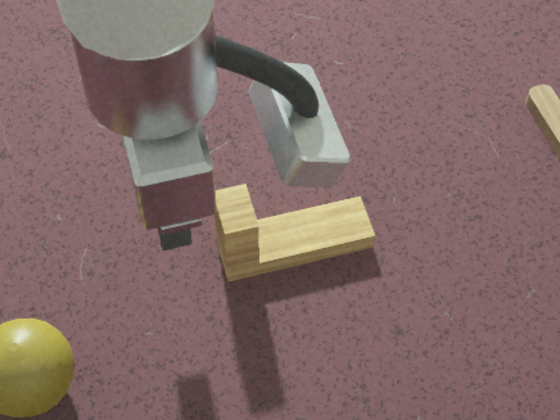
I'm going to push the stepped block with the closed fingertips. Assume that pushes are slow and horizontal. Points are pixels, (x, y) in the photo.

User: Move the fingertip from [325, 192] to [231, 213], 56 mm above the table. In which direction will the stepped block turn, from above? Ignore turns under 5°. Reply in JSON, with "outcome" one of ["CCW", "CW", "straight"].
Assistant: {"outcome": "straight"}
